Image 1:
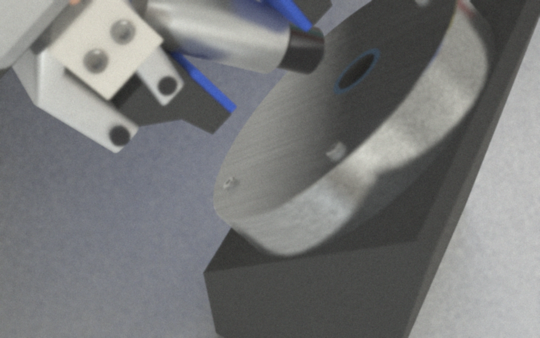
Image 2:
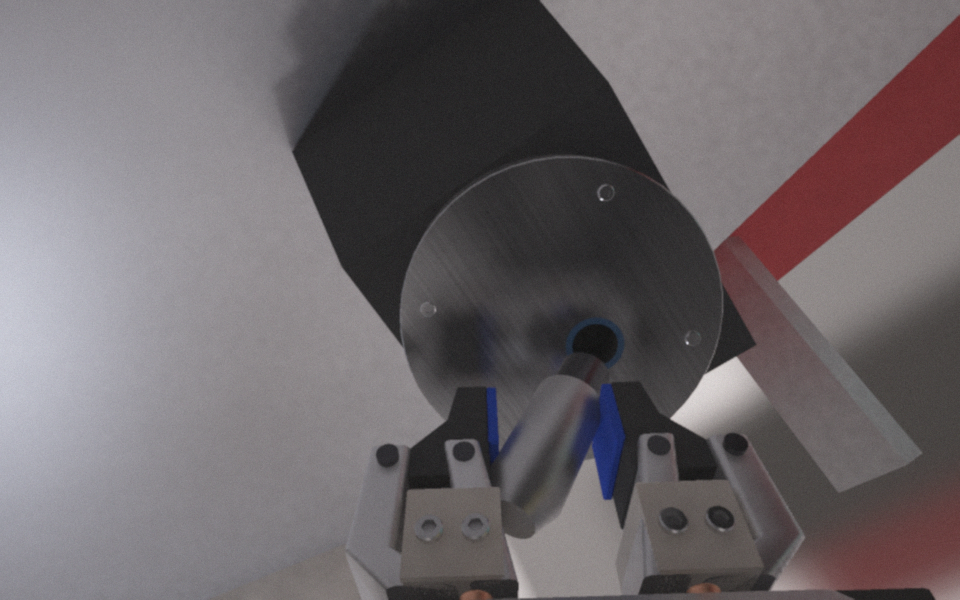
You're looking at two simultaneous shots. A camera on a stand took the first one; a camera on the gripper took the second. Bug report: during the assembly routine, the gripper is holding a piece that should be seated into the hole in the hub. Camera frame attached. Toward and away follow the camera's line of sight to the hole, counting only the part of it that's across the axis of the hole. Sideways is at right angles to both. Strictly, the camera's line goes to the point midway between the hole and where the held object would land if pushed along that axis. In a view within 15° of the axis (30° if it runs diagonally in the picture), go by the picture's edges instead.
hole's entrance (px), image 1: (356, 71)
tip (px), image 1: (316, 52)
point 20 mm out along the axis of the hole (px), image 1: (305, 18)
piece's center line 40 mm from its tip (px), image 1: (177, 15)
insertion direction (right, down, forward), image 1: [0.70, 0.64, 0.33]
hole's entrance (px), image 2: (595, 345)
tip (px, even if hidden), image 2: (587, 368)
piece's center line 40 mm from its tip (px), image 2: (528, 483)
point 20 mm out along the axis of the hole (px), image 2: (611, 374)
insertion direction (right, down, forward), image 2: [0.00, -0.29, 0.96]
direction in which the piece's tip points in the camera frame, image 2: [0.45, -0.52, 0.72]
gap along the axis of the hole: 12 mm
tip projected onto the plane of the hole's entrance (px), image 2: (579, 350)
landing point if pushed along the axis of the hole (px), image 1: (346, 83)
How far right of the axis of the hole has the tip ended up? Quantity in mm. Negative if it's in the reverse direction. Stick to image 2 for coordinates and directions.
-5
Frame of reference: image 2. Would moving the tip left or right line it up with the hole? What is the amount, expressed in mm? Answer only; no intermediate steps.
right, 5 mm
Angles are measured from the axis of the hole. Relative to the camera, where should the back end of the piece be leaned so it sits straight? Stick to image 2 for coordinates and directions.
Toward the camera
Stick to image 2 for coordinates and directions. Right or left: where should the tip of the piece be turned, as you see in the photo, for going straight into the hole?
left
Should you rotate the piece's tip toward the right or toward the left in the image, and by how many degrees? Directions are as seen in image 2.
Toward the left, 33°
